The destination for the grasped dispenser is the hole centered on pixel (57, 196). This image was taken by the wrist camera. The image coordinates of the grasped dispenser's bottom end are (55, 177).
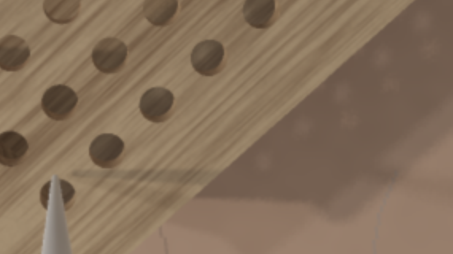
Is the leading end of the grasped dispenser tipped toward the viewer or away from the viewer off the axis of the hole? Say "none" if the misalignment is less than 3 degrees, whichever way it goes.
none
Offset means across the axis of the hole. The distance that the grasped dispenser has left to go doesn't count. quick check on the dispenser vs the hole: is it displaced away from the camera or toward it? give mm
toward the camera, 3.8 mm
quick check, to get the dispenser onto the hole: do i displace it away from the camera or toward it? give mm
away from the camera, 3.8 mm
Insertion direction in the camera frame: [0.00, -0.19, 0.98]
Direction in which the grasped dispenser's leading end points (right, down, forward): [-0.02, -0.18, 0.98]
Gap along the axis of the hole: 2.7 mm
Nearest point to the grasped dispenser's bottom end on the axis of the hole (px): (57, 201)
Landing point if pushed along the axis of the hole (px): (55, 172)
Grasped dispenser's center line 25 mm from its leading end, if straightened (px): (53, 238)
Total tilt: 1.0 degrees
